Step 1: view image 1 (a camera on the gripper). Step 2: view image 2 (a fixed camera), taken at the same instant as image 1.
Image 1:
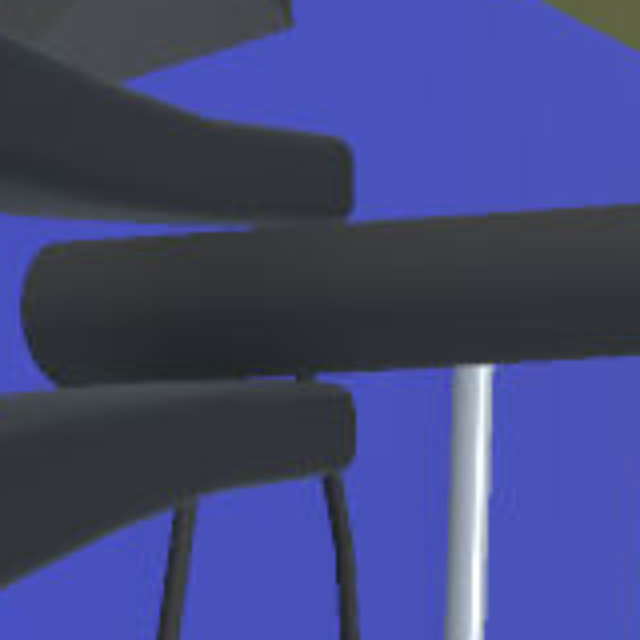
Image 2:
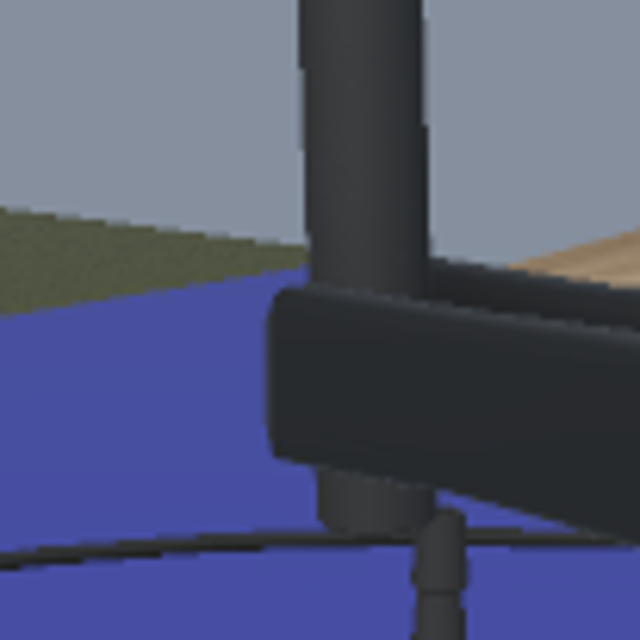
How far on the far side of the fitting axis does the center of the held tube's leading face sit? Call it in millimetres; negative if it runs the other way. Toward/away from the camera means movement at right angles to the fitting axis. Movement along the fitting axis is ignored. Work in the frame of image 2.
-5.1
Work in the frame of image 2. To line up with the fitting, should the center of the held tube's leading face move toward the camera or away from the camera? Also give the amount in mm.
away, 5.1 mm
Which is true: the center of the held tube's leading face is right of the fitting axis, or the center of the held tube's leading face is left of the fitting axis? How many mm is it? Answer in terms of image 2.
left, 4.8 mm
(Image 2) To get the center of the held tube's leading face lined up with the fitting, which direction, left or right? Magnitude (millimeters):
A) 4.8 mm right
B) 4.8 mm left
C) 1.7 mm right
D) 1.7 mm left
A
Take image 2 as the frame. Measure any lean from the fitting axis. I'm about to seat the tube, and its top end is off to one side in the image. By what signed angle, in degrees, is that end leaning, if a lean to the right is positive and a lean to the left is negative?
-2°
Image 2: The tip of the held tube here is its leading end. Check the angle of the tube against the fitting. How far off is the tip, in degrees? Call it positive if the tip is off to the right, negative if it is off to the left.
+2°
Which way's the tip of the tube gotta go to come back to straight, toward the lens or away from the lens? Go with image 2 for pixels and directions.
Toward
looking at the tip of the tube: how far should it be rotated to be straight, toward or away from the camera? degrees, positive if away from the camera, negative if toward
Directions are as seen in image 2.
-3°
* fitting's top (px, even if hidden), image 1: x=49, y=428
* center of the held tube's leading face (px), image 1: x=60, y=315
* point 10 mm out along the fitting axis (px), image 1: x=203, y=431
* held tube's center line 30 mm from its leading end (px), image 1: x=526, y=286
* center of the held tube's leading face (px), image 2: x=377, y=519
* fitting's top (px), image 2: x=440, y=510
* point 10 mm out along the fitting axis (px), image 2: x=442, y=380
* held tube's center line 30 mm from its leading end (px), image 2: x=364, y=120
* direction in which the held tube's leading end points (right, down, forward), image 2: [0.01, 0.95, 0.31]
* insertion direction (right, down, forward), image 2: [-0.03, 0.97, 0.25]
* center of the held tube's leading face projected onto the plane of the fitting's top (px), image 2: x=377, y=525
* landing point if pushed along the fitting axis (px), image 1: x=53, y=315
